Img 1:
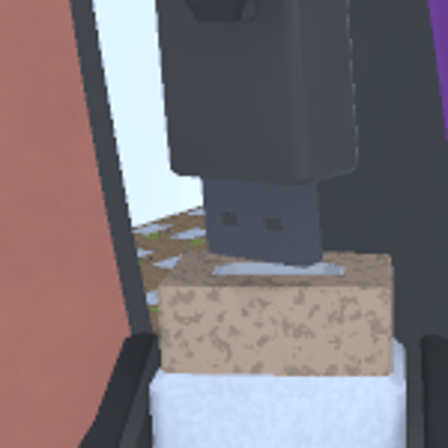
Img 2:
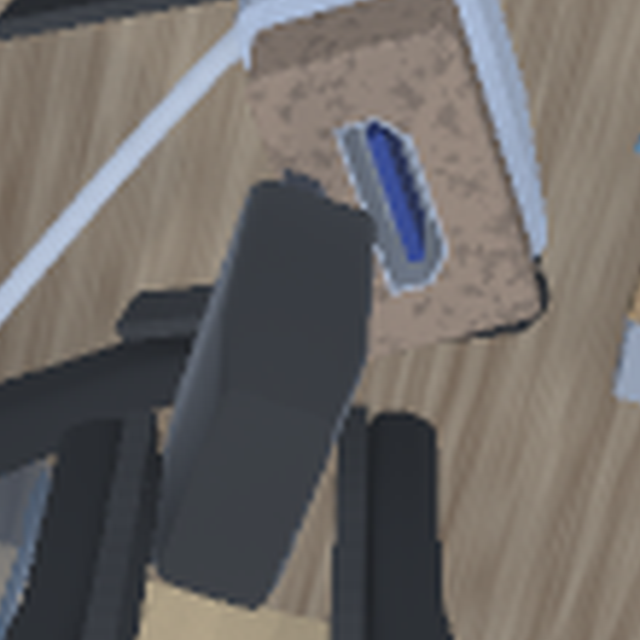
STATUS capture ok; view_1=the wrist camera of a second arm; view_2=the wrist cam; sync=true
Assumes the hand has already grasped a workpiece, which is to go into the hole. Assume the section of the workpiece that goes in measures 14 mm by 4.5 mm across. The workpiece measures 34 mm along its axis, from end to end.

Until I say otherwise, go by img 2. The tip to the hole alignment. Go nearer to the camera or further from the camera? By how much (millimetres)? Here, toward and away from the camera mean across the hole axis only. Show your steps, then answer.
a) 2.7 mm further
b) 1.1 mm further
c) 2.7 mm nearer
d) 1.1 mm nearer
Img 2: tip at [284, 256], hole at [396, 204]
Img 1: tip at [269, 256], hole at [279, 268]
Let g be the gap along the axis, d the offset away from img 2's camera, and s the offset to the right in img 2
s ≈ -8.3 mm
In img 2 it looks 3.7 mm out along the axis: 0.47 g + 0.88 d + 0.05 s = 3.7
In img 1 it looks 1.4 mm out along the axis: 0.97 g - 0.11 d + 0.23 s = 1.4
Solving: g = 3.7 mm, d = 2.7 mm
=> c
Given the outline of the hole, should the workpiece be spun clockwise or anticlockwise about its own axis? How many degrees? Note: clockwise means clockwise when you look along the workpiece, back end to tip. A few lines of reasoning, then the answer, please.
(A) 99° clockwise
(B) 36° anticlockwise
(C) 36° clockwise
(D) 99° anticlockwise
Across its tip, its midline runs from [255, 247] to [313, 266]
Matched to the hole, that would run from [256, 264] to [313, 249]
So it's rolled about 36° clockwise
=> B
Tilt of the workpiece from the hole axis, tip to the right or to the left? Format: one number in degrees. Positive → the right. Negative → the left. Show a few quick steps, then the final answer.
Tip at [284, 256]
30 mm back along its center line: [248, 470]
If it were straight, that would be at [267, 492]
The difference has a component of 19.3 px to the left
At about 16.18 px/mm, that's 19.3 / 16.18 = 1.2 mm
Its back end leans asin(1.2 / 30) = 2° that way, so its tip points to the right
=> 2
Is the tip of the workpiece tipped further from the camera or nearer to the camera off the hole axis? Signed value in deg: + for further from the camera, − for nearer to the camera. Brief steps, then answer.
If it were straight, the workpiece would be seen about 29° from end-on
It's seen about 26° from end-on
Its back end leans 29 - 26 = 3° nearer to the camera, so its tip points further from the camera
=> 3
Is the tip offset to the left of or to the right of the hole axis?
Left
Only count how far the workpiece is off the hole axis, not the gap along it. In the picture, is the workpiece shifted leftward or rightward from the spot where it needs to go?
It's shifted leftward.
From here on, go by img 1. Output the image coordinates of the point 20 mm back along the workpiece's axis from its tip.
[253, 67]
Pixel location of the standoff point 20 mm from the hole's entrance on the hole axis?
[276, 94]
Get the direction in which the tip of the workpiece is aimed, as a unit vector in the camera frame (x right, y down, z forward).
[0.06, 0.98, 0.19]
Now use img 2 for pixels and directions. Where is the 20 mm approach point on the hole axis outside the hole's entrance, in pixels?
[400, 343]
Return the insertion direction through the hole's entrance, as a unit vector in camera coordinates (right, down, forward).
[-0.04, -0.43, 0.90]
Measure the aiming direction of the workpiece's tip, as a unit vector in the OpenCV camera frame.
[0.00, -0.38, 0.93]
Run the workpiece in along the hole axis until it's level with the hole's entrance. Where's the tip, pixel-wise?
[286, 233]
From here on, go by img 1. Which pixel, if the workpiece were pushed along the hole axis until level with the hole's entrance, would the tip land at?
[270, 289]
